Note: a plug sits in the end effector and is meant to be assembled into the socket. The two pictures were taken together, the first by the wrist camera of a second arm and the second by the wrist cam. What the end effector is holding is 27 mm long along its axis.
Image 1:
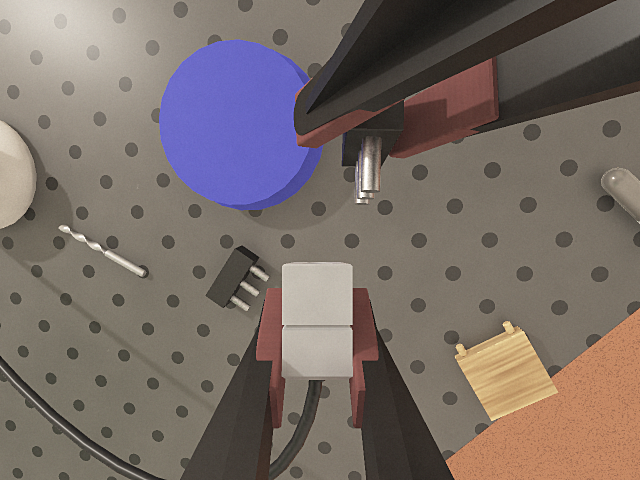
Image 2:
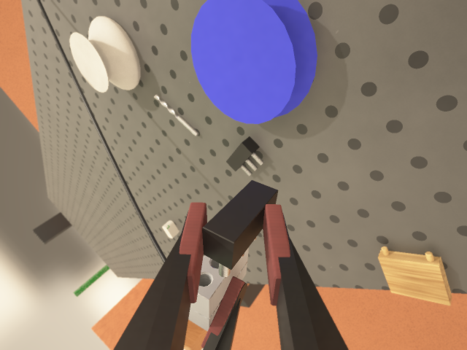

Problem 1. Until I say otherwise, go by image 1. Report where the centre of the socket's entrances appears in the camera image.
(317, 262)

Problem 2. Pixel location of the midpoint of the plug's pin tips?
(365, 198)

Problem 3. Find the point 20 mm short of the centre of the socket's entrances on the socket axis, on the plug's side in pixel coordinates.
(317, 193)

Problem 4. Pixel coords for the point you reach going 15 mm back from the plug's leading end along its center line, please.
(367, 144)

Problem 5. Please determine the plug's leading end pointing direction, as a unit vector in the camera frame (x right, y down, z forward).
[-0.03, 1.00, -0.03]

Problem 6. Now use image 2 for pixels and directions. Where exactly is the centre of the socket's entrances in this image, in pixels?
(217, 262)

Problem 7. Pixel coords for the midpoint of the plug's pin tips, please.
(238, 253)

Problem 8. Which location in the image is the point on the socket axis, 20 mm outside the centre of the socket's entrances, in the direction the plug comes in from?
(218, 233)

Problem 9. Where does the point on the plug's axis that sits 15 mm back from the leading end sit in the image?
(241, 229)

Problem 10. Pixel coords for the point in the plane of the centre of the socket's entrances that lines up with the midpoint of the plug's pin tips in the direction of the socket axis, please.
(236, 279)

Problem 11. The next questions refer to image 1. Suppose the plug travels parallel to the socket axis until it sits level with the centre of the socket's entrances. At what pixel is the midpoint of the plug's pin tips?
(366, 263)

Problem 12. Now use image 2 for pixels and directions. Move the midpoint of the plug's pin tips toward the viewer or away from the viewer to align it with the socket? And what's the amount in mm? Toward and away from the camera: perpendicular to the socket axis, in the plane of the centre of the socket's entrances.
10 mm away

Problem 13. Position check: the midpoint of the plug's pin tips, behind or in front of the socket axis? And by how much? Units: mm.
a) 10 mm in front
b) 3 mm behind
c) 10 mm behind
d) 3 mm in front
a

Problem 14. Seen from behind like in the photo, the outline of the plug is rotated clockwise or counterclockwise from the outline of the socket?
clockwise

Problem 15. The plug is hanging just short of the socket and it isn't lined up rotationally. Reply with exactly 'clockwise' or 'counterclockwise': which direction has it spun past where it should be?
clockwise

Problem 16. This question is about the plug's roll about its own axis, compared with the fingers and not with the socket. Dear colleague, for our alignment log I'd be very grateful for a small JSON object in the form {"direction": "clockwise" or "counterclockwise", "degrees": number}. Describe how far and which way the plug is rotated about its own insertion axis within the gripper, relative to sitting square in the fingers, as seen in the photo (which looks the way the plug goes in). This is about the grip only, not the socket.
{"direction": "clockwise", "degrees": 30.0}

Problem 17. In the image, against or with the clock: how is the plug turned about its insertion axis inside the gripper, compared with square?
with the clock

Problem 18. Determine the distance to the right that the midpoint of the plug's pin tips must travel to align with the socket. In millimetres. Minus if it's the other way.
-10

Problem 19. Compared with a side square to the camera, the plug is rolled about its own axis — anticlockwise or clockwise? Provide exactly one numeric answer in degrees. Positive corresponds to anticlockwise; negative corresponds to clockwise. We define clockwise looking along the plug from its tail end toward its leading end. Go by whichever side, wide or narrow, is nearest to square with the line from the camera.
-25.1

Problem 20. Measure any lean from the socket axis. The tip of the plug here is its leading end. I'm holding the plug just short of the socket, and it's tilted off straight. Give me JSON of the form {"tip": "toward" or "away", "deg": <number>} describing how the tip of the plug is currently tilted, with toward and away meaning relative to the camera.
{"tip": "away", "deg": 1.6}
